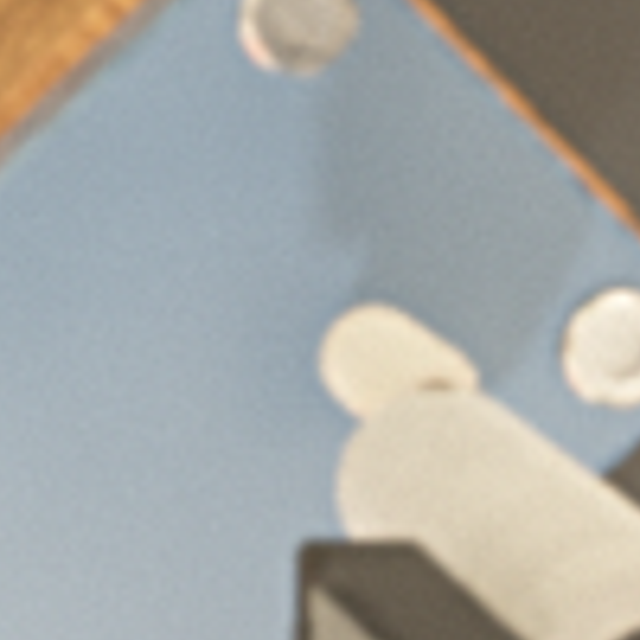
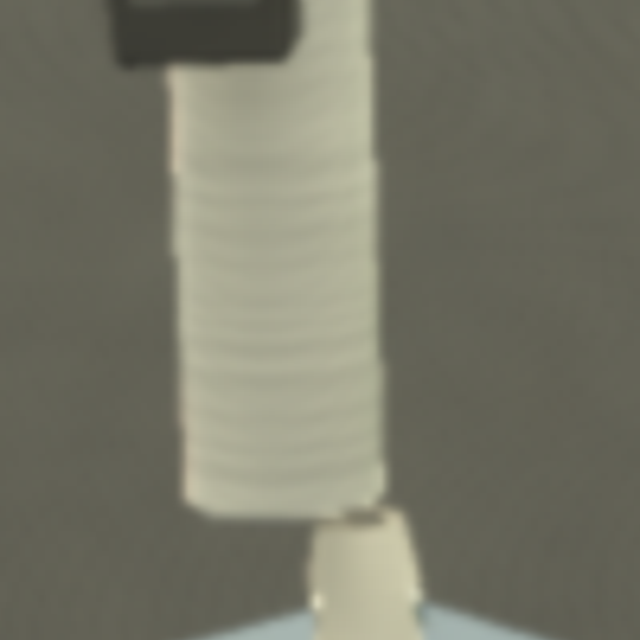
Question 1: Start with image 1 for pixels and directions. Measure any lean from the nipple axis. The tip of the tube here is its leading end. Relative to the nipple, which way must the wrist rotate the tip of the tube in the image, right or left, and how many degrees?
Left, 2 degrees
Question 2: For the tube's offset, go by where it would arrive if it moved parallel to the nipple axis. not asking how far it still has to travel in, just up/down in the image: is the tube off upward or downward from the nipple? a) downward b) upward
a
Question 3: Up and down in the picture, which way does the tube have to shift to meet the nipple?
Up
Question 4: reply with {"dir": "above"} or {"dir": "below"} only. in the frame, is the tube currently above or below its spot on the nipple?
{"dir": "below"}
